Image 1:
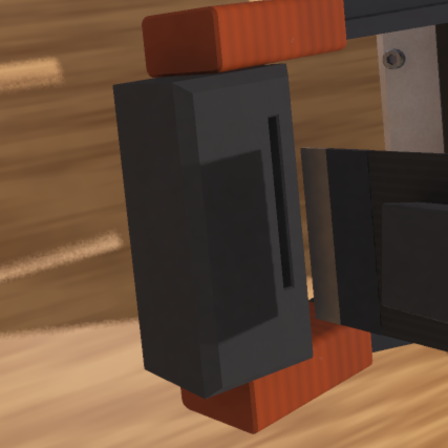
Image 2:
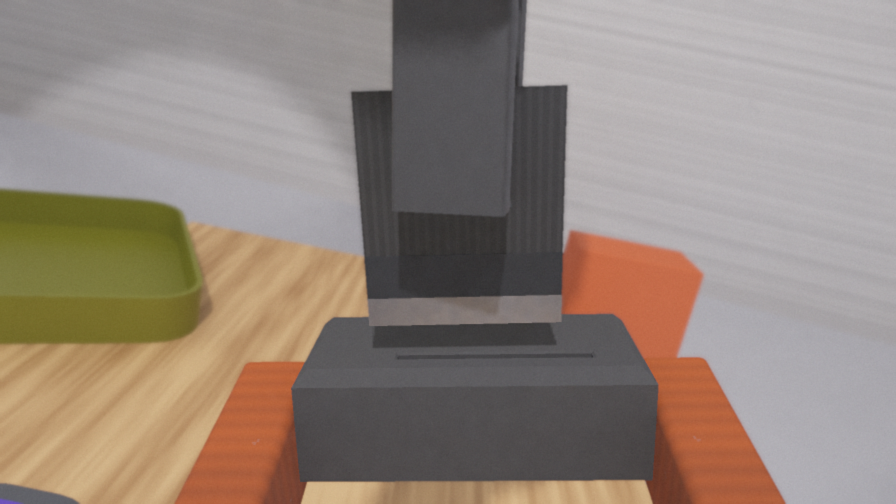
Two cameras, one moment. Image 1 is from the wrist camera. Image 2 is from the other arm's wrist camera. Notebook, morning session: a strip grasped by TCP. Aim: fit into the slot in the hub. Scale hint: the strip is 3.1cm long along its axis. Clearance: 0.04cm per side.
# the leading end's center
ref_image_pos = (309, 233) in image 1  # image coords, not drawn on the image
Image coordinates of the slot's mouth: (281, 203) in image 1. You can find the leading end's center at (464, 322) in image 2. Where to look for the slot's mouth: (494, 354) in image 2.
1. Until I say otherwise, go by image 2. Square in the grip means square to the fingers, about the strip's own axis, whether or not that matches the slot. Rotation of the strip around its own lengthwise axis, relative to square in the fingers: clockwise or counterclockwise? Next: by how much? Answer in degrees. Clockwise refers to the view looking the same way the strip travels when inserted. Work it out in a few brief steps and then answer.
Across its leading end, its midline runs from (371, 324) to (559, 320)
Square in the fingers, that would run from (374, 317) to (559, 327)
So it's rolled about 9° counterclockwise
Answer: counterclockwise, 9 degrees
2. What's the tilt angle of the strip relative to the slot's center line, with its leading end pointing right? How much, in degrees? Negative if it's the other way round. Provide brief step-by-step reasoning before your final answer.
Leading end at (464, 322)
10 mm back along its center line: (463, 253)
If it were straight, that would be at (463, 251)
The difference has a component of 0.3 px left
At about 7.66 px/mm, that's 0.3 / 7.66 = 0.0 mm
Its rear end leans asin(0.0 / 10) = 0° that way
Answer: 0
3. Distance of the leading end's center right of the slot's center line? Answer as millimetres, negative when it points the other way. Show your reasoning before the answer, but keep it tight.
Leading end at (464, 322), slot at (494, 354)
Gap along the axis ≈ 4.8 mm
Pushed straight in, it lands at (465, 355)
Its miss has a component of 29.1 px left
Scale that way ≈ 7.31 px/mm
Offset = 29.1 / 7.31 = 4.0 mm
Answer: -4.0
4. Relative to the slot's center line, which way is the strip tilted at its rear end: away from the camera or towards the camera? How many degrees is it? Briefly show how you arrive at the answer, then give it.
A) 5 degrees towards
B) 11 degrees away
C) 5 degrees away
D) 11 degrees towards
Leading end at (464, 322)
10 mm back along its center line: (463, 253)
If it were straight, that would be at (463, 251)
The difference has a component of 1.9 px towards the camera
At about 2.13 px/mm, that's 1.9 / 2.13 = 0.9 mm
Its rear end leans asin(0.9 / 10) = 5° that way, so its leading end points away from the camera
Answer: A
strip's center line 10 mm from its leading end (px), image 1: (376, 243)
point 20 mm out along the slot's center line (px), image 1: (406, 221)
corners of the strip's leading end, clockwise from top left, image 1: (300, 149), (304, 148), (319, 315), (315, 316)
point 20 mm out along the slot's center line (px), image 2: (493, 212)
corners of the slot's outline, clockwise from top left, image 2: (398, 353), (591, 351), (593, 356), (396, 358)
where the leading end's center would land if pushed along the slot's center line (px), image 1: (283, 228)
